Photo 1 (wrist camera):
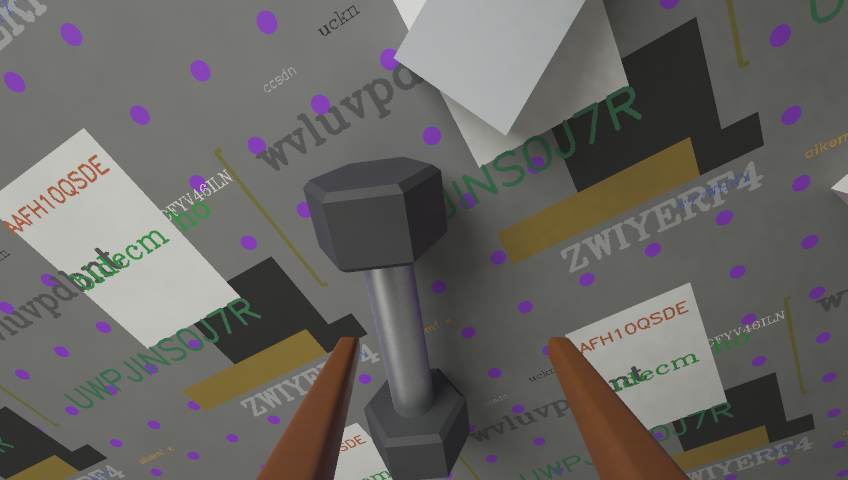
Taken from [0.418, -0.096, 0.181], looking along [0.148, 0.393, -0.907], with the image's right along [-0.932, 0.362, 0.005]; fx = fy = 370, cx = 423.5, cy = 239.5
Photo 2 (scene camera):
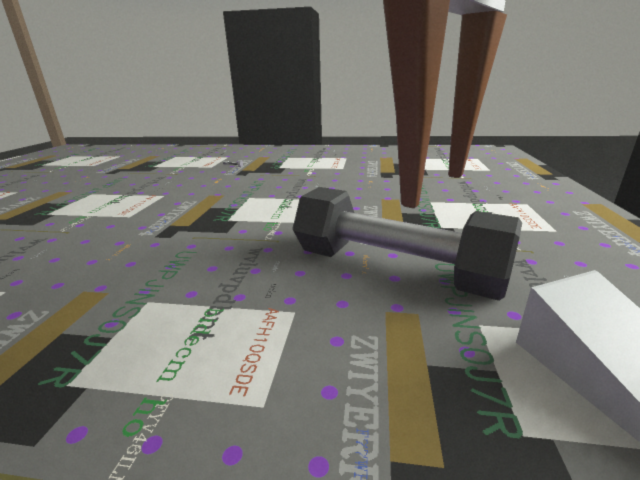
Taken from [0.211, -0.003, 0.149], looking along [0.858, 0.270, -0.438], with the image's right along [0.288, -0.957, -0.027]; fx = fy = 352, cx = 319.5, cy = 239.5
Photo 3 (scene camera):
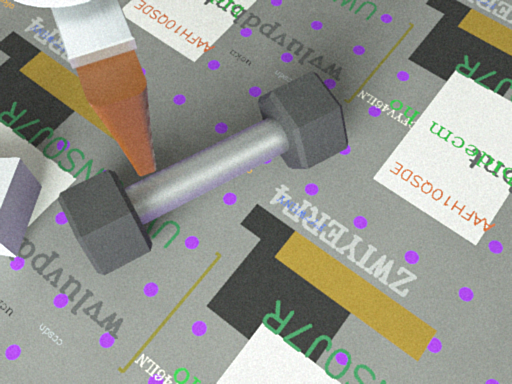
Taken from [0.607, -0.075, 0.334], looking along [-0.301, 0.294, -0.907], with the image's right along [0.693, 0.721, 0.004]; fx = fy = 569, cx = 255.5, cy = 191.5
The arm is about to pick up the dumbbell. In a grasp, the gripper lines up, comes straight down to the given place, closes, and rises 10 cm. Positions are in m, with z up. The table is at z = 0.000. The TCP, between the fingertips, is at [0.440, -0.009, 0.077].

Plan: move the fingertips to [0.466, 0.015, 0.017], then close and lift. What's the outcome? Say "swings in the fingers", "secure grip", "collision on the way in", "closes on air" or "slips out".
secure grip

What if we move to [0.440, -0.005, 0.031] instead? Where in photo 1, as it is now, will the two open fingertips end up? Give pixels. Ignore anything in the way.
[378, 285] and [520, 285]

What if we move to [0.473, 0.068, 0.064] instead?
[371, 464] and [510, 464]

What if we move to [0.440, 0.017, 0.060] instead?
[392, 363] and [550, 363]
